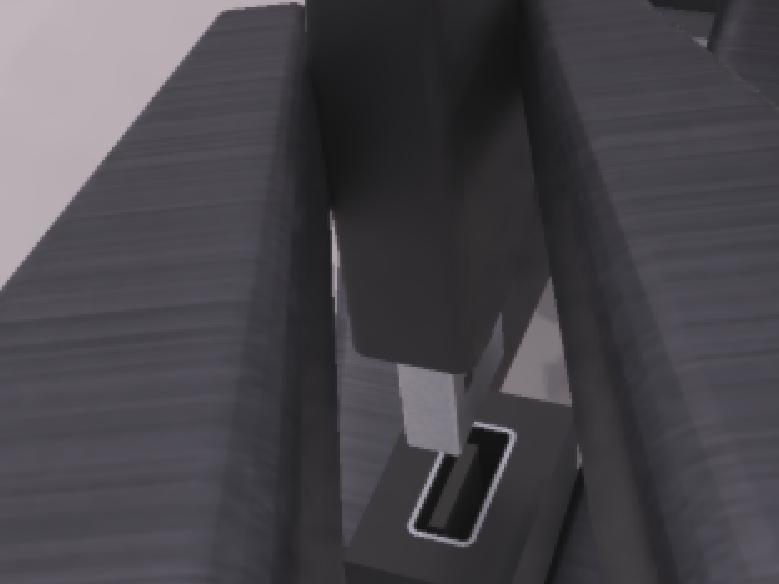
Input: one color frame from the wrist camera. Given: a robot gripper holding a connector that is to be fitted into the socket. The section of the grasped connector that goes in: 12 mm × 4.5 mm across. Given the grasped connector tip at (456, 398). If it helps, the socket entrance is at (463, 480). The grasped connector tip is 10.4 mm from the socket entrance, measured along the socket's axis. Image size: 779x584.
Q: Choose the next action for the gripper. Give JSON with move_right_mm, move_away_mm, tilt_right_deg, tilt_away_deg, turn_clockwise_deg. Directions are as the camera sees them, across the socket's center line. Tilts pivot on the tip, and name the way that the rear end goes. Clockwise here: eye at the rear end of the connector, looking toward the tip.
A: {"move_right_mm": -0.2, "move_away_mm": 0.1, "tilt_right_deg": 0, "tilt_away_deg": 0, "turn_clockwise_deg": 0}

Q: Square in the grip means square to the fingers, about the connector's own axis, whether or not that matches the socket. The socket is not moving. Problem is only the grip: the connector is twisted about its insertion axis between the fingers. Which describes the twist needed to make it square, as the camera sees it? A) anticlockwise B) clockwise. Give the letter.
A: A

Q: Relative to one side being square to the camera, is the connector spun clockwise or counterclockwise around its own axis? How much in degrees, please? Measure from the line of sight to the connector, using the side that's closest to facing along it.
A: Clockwise, 22 degrees
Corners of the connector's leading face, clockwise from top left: (454, 343), (505, 353), (460, 458), (406, 446)
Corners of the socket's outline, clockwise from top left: (458, 422), (512, 433), (468, 543), (411, 530)
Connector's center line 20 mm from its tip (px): (438, 212)
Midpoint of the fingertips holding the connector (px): (418, 51)
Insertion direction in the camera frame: [0.12, 0.74, 0.66]
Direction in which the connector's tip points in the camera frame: [0.12, 0.74, 0.66]
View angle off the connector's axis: 43 degrees
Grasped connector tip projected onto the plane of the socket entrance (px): (465, 481)
